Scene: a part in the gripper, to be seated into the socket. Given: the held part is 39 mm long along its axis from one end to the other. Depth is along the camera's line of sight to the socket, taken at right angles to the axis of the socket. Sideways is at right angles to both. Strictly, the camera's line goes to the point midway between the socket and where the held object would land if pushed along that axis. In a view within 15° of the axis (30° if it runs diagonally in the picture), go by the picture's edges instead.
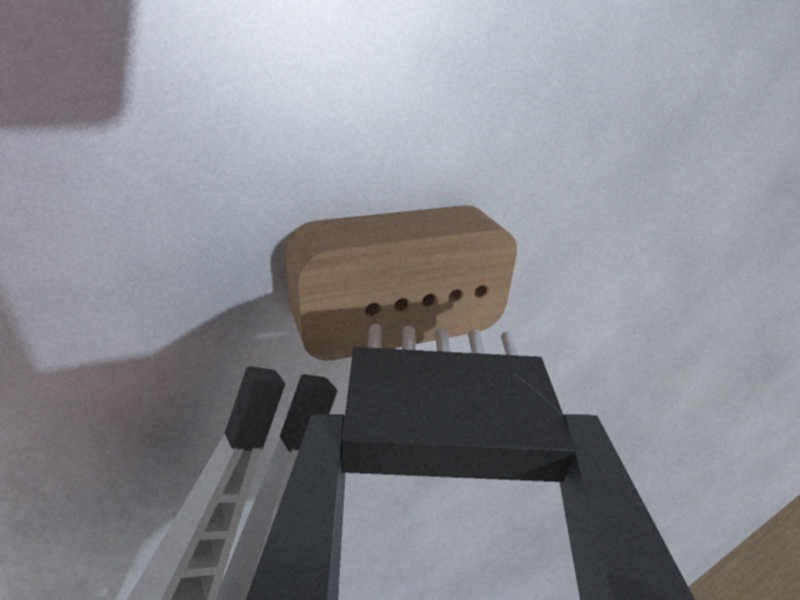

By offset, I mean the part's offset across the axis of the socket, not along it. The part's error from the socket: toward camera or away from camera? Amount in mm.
Toward camera, 3 mm.
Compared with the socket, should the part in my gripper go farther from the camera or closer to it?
It should go farther from the camera.
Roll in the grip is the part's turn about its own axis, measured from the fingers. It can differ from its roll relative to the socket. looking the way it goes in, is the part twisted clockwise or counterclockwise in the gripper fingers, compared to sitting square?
clockwise
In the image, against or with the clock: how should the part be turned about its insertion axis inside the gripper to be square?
against the clock
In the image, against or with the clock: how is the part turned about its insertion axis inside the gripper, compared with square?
with the clock
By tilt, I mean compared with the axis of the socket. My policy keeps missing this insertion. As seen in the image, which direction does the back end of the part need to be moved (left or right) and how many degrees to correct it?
Right, 17 degrees
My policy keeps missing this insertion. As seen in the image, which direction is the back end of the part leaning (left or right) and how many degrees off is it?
Left, 17 degrees
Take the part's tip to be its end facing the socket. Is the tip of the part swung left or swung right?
It's swung right.
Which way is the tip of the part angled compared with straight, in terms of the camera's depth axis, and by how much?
Away from the camera, 12°
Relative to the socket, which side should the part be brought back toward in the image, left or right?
Right
